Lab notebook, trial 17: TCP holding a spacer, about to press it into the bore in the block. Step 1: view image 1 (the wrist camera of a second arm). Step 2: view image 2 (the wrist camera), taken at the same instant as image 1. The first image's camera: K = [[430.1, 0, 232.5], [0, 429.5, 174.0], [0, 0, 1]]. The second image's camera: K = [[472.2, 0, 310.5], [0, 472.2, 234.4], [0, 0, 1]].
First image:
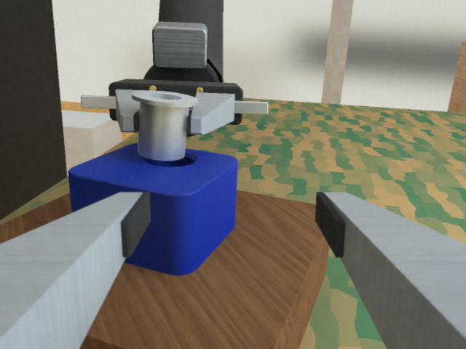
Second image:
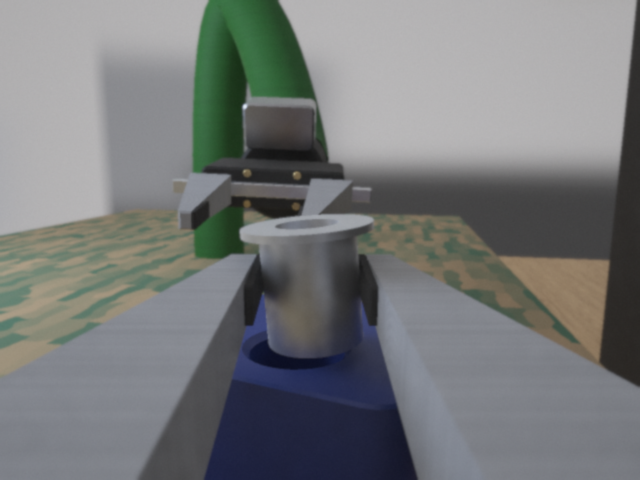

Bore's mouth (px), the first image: (170, 158)
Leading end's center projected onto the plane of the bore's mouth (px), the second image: (315, 346)
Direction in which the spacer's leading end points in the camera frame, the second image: [0.08, 0.98, 0.16]

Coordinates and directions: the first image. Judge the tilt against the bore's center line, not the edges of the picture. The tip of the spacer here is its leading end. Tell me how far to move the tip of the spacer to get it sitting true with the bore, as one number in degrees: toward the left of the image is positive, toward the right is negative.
-4.5°

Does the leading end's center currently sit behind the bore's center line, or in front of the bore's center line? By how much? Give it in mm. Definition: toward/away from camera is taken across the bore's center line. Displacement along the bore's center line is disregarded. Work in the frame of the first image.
1.2 mm behind
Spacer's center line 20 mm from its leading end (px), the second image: (310, 265)
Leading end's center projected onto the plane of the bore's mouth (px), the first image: (161, 157)
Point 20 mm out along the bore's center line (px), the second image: (296, 273)
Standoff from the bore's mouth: 2.5 mm
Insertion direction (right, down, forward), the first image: [-0.05, 0.94, 0.33]

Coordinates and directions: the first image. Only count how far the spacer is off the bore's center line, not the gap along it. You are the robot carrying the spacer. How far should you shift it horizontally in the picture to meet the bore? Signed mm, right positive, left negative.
+5.0 mm
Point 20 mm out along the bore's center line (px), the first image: (170, 122)
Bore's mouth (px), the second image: (297, 345)
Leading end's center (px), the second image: (316, 337)
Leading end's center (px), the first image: (161, 153)
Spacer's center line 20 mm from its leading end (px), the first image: (163, 117)
